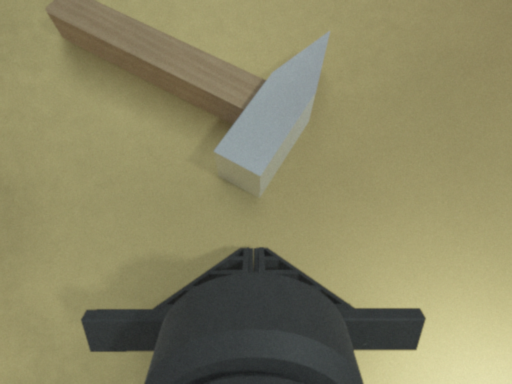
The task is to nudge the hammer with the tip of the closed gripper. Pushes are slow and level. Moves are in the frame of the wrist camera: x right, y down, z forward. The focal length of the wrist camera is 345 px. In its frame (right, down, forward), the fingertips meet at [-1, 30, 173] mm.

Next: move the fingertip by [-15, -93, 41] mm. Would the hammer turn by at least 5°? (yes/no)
yes

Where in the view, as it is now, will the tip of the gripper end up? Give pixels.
[230, 90]

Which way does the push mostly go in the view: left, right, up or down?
up
